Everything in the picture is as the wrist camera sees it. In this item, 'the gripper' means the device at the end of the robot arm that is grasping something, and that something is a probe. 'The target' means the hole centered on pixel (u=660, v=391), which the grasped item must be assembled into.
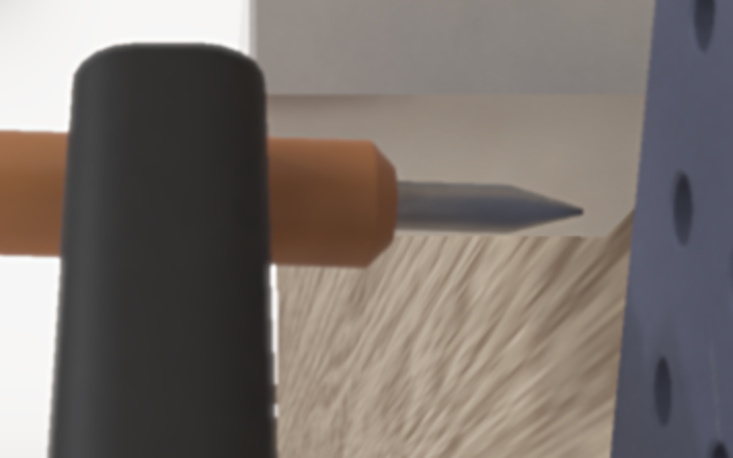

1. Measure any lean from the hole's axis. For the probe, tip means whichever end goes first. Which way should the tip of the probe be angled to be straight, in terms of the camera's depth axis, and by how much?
Toward the camera, 2°

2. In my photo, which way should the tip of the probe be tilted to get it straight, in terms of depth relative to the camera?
Toward the camera

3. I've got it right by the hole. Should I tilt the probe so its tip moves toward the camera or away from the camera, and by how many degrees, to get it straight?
Tip toward the camera, 2°

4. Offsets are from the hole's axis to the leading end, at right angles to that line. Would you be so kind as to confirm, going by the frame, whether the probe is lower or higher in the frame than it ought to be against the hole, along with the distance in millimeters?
Higher, 14.3 mm

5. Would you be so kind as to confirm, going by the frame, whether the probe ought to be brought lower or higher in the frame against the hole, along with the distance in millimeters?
Lower, 14.3 mm

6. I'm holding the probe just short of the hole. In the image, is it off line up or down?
up

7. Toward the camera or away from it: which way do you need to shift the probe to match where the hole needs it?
Toward

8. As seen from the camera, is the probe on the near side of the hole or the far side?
far

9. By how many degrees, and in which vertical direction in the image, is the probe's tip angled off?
2° down

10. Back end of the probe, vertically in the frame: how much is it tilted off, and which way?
2°, up
